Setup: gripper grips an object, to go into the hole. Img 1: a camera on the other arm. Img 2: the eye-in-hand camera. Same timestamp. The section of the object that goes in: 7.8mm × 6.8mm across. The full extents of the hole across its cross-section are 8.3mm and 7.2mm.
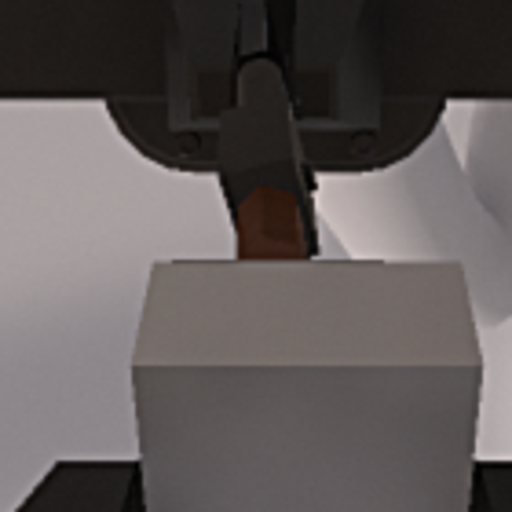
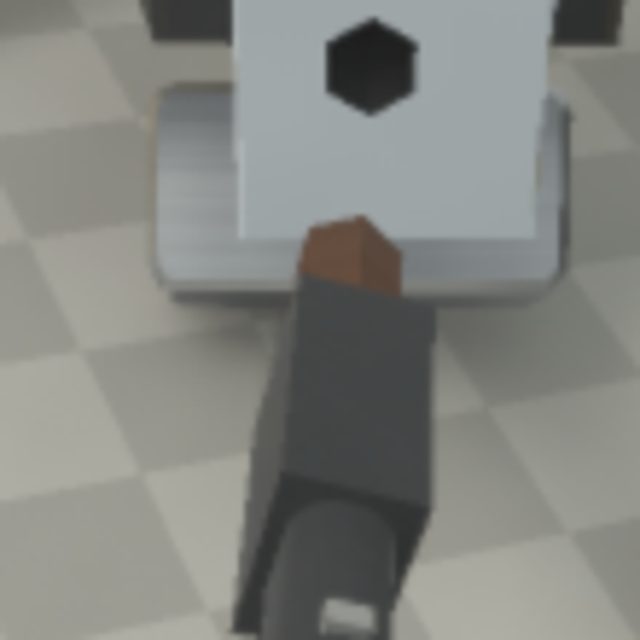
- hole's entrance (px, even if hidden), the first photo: x=289, y=417
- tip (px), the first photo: x=272, y=269
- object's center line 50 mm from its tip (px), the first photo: x=264, y=103
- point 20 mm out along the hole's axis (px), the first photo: x=291, y=306
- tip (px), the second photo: x=348, y=261
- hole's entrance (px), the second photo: x=371, y=67
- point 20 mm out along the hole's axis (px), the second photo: x=376, y=200
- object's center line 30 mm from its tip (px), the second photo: x=331, y=535
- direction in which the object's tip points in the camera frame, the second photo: [0.05, -0.73, 0.68]
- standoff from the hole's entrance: 27 mm
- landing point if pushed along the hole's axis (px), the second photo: x=344, y=72
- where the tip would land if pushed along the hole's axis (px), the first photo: x=265, y=413
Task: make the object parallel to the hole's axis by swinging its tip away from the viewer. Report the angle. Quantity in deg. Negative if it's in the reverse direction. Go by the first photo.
0
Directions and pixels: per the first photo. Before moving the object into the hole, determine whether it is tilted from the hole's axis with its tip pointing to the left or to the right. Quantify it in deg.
right, 3°
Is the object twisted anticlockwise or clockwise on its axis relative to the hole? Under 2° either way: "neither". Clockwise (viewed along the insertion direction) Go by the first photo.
clockwise
